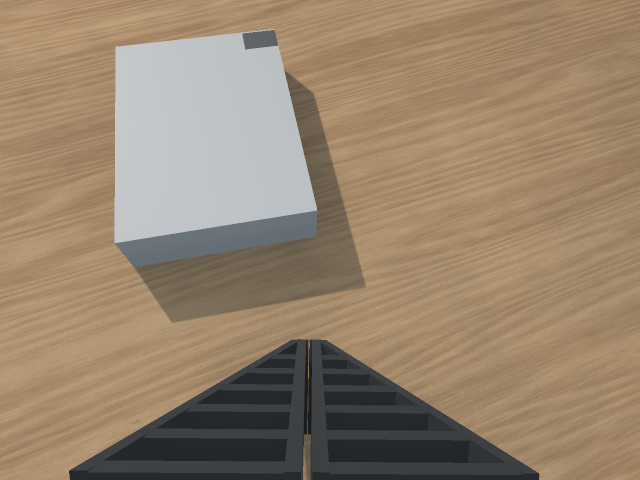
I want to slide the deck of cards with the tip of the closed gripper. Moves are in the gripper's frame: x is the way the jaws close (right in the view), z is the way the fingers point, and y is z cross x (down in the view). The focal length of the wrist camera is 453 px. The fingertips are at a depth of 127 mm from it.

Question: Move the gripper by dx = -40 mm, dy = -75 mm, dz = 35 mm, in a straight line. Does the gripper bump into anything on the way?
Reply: Yes.
